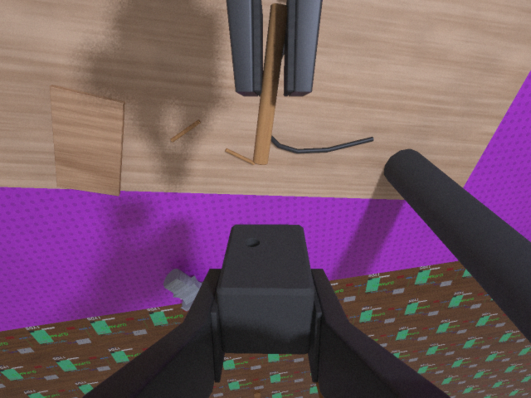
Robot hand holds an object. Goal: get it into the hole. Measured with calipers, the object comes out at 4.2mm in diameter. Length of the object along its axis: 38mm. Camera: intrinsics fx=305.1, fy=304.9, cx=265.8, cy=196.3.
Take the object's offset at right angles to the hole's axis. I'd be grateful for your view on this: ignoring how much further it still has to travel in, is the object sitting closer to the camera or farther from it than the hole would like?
farther
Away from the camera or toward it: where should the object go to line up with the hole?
Toward it
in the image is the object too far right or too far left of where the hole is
too far right
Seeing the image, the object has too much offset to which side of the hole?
The right
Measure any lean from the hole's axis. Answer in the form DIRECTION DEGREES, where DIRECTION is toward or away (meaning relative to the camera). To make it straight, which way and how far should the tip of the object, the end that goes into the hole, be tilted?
away 2.5
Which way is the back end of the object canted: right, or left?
It's canted right.
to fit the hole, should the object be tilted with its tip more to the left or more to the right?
right
